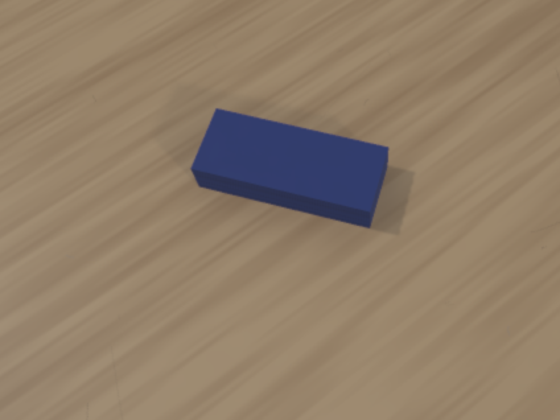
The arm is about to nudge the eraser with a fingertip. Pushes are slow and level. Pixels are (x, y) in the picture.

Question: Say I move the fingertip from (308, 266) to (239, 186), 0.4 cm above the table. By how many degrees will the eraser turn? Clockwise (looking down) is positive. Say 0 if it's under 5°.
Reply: 10
